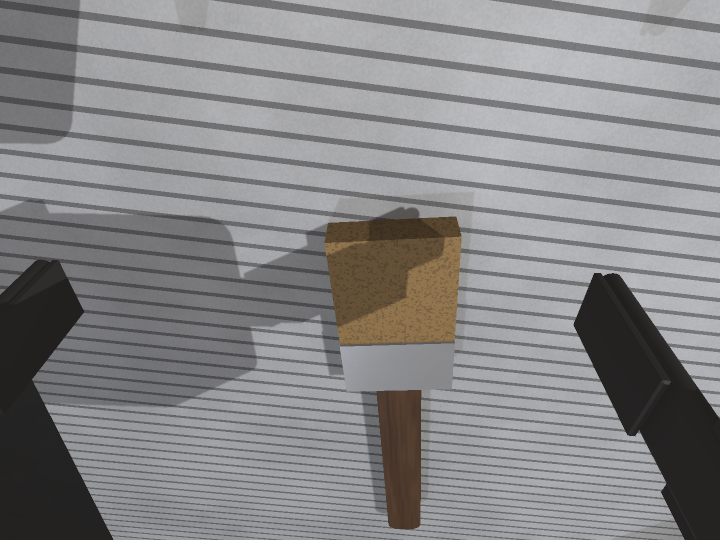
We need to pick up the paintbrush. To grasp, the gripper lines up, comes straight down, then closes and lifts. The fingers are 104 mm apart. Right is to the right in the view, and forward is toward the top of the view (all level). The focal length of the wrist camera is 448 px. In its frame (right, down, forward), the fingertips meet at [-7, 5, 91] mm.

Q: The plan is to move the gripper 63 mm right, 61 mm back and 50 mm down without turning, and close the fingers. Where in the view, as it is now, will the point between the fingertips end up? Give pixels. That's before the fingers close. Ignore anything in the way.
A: [513, 334]

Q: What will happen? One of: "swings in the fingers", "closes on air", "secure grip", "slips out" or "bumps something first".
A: bumps something first
